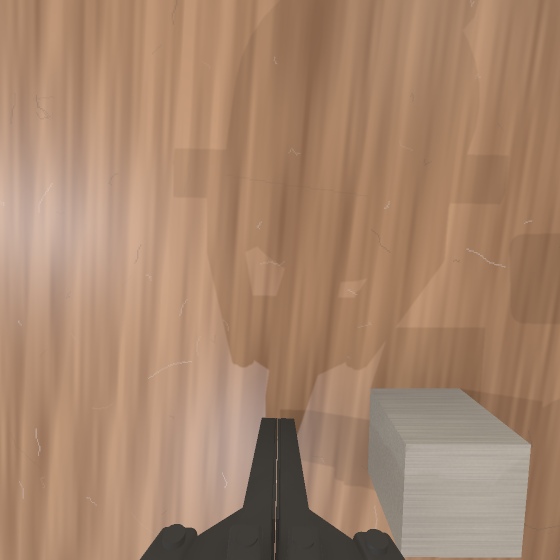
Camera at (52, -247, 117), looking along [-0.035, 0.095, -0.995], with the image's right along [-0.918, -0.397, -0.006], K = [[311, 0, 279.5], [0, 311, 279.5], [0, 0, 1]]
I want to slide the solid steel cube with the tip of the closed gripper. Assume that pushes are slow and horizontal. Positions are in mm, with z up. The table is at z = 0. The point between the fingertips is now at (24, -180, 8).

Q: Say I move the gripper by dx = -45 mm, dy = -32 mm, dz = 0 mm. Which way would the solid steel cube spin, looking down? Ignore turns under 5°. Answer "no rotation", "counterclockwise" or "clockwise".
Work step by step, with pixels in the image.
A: The push goes from (277, 442) to (423, 412).
In the image, it goes mostly right.
The center of mass is at (434, 460). Projected to the push's height, it's at (422, 443).
The push's line passes above the center of mass.
Pushing right, above the center of mass, turns it clockwise.
Answer: clockwise
